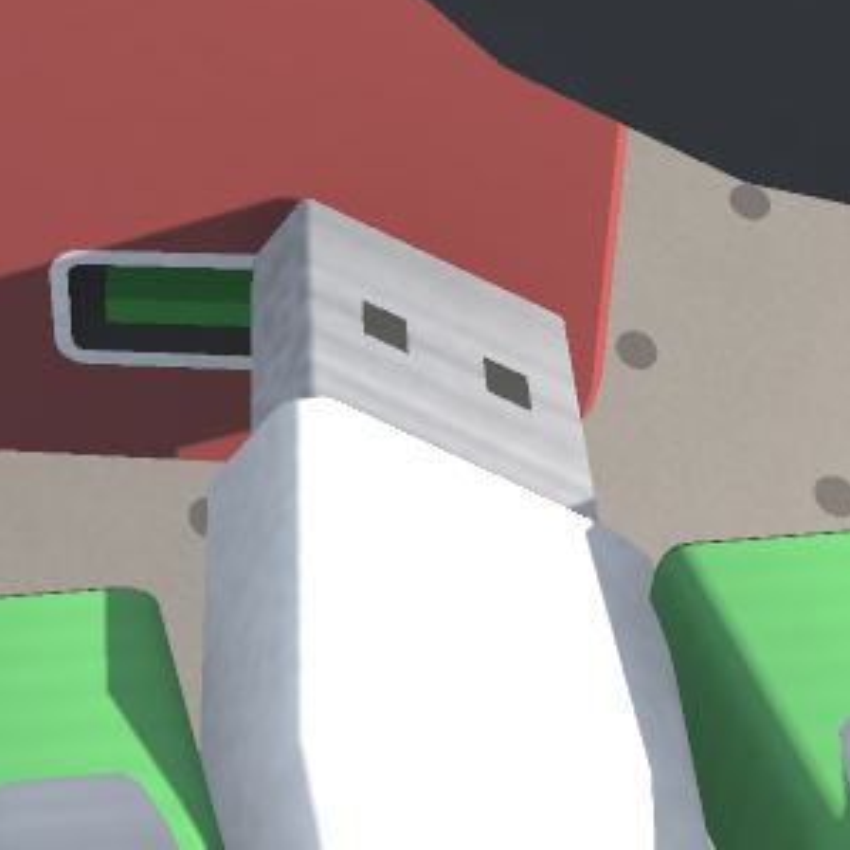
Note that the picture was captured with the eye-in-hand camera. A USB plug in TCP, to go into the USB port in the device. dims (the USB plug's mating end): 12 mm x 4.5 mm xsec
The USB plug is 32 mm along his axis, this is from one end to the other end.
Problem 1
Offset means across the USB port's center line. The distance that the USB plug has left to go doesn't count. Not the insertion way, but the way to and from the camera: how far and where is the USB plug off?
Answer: 2 mm too close to the camera
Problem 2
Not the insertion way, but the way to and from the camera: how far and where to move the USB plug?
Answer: 2 mm farther from the camera
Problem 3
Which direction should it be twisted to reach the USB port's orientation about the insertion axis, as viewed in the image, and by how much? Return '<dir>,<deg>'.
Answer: counterclockwise,30
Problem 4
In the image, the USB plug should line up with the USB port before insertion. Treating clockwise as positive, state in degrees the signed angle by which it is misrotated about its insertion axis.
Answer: +30°
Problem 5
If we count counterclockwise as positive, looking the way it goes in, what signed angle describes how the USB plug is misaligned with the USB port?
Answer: -30°
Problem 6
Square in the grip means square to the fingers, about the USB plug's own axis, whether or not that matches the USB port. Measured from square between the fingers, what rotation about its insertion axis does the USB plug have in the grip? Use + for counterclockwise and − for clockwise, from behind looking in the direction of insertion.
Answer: -26°
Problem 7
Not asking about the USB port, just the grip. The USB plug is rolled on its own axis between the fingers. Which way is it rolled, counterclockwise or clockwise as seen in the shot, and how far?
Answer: Clockwise, 26°
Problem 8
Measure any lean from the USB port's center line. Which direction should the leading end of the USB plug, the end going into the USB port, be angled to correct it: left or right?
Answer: left
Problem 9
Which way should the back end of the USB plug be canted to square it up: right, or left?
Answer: It should be canted right.
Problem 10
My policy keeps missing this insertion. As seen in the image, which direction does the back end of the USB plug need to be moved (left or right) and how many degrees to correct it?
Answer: Right, 2 degrees
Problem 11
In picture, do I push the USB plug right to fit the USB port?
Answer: No
